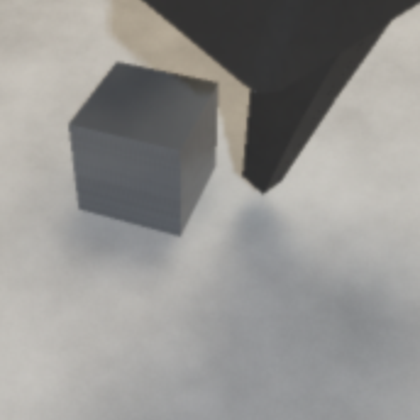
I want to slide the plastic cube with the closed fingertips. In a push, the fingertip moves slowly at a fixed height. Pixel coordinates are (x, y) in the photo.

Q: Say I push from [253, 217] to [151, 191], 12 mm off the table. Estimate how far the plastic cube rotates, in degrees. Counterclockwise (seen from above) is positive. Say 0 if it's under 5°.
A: -28
